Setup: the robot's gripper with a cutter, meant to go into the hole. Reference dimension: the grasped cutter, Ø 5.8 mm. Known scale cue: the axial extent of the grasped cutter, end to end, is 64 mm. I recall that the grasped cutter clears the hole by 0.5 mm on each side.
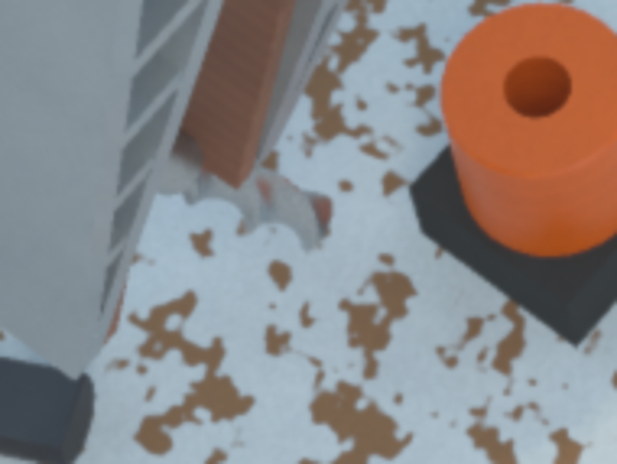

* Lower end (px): [316, 223]
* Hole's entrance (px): [537, 87]
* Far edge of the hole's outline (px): [528, 57]
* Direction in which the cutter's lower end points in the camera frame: [0.21, 0.24, 0.95]
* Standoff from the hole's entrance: 1.1 mm
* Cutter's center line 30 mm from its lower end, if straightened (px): [265, 81]
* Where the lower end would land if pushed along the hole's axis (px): [318, 228]
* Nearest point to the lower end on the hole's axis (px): [536, 82]

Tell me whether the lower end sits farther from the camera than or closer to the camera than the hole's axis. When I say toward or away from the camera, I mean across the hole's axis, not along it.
Closer

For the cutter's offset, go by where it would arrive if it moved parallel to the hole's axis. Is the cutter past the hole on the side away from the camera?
No

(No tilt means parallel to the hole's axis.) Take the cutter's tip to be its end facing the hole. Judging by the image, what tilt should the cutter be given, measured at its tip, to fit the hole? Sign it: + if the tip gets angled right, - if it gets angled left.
-15°

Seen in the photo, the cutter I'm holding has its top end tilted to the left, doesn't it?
Yes

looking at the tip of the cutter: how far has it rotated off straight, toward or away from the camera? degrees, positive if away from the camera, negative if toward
+12°

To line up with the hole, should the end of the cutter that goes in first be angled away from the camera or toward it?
toward
